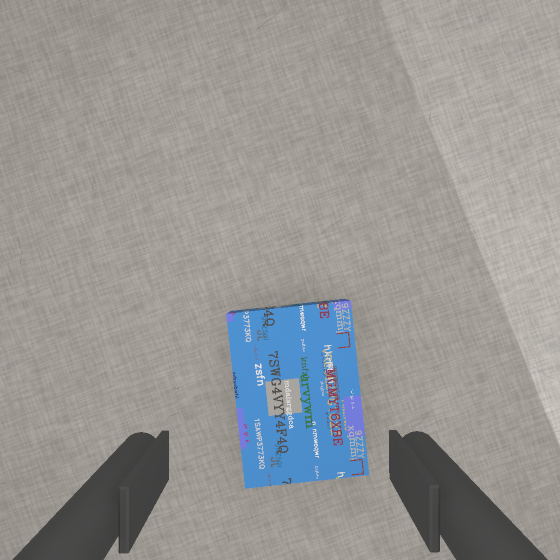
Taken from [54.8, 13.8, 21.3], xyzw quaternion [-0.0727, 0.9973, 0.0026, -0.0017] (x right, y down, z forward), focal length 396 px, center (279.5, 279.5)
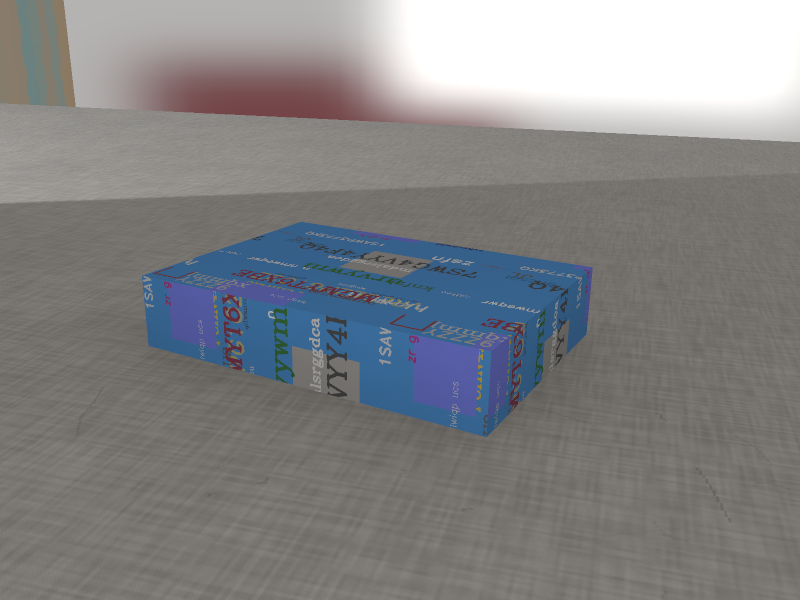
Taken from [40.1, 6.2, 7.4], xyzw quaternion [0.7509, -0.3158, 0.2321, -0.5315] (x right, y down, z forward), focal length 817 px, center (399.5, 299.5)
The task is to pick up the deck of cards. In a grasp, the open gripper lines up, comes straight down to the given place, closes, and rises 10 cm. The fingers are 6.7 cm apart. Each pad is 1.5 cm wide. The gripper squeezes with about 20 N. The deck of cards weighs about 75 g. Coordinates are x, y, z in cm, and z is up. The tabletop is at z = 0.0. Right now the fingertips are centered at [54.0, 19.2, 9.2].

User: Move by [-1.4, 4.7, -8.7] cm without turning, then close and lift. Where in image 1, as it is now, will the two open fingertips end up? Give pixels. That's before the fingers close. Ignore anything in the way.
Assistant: [229, 472] and [356, 472]

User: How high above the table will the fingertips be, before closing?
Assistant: 0.5 cm

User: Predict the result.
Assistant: A finger hits the deck of cards on the way in.

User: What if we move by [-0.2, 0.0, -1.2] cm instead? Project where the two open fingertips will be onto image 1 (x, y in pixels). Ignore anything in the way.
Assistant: [186, 440] and [386, 439]

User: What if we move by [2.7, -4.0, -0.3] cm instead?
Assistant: [105, 312] and [319, 311]

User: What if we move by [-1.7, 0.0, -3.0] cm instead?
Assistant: [235, 425] and [410, 425]

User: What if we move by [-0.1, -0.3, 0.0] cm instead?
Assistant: [174, 444] and [394, 444]

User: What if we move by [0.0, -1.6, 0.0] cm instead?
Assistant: [176, 404] and [396, 403]

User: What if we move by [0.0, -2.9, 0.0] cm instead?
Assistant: [183, 361] and [402, 360]

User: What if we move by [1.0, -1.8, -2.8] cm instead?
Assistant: [170, 371] and [349, 370]

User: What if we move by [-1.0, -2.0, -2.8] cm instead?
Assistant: [222, 373] and [400, 373]
